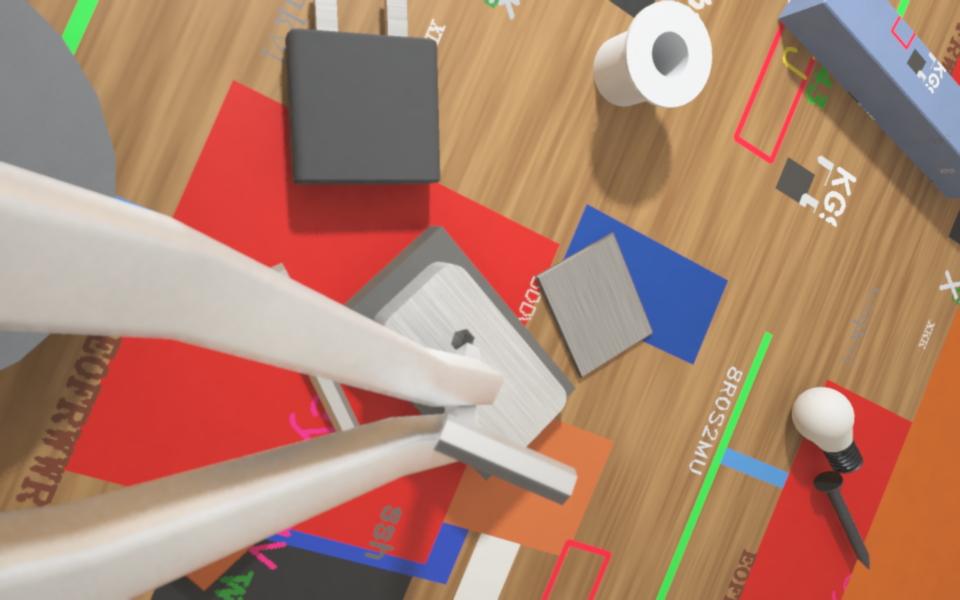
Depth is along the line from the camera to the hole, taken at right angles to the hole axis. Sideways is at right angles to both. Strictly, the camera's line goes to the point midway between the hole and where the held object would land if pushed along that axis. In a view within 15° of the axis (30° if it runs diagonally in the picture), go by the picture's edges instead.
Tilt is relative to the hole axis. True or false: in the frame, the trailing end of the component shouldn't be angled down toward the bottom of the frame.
True

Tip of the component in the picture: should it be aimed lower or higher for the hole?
lower

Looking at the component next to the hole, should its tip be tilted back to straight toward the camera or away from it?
Its tip should be tilted back toward the camera.

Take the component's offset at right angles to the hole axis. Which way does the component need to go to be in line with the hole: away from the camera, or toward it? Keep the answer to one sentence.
It needs to go away from the camera.

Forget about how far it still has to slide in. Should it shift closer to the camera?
No

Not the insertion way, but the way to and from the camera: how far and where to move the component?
0.6 mm farther from the camera

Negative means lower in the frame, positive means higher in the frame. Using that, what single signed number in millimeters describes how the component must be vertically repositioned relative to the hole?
+3.0 mm
